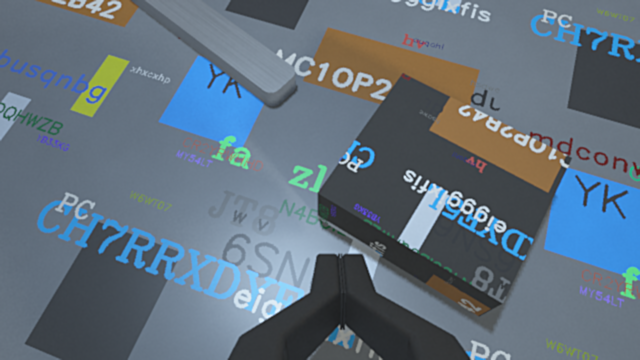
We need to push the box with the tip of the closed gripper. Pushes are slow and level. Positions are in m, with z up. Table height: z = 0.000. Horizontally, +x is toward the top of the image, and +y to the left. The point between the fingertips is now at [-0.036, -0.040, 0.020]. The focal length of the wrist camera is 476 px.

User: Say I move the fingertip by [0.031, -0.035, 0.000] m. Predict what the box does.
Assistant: It slides along with almost no turn.

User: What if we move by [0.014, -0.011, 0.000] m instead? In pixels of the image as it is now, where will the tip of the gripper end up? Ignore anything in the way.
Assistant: [369, 233]

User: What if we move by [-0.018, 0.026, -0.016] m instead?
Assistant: [266, 330]
